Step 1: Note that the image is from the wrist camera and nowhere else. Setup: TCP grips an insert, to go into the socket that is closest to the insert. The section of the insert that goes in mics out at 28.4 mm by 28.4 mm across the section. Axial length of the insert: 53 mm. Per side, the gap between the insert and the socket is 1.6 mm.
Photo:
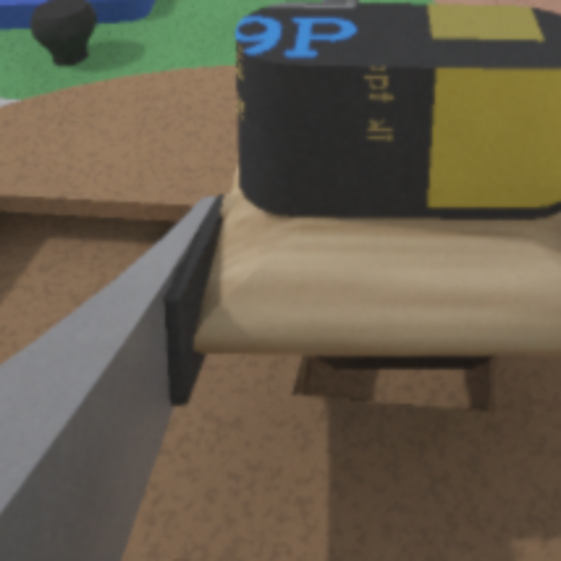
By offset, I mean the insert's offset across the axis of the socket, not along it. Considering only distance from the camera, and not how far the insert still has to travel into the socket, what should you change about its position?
Move it farther from the camera
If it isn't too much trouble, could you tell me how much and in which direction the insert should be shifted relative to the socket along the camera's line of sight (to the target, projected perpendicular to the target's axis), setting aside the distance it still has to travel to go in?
8 mm away from the camera
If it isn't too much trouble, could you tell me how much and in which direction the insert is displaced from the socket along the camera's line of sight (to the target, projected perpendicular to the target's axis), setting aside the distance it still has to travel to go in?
8 mm toward the camera
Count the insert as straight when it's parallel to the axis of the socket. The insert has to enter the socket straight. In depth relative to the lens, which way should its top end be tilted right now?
Toward the lens
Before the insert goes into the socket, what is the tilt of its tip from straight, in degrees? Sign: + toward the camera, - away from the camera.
+2°
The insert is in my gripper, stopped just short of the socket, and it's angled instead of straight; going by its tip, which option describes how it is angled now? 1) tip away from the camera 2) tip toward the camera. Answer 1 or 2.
2
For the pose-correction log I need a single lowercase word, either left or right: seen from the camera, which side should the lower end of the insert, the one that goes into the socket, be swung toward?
right
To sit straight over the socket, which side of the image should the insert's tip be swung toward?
Right
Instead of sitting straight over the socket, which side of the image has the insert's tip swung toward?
Left
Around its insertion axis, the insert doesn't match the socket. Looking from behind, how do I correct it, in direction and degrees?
Clockwise by 9°
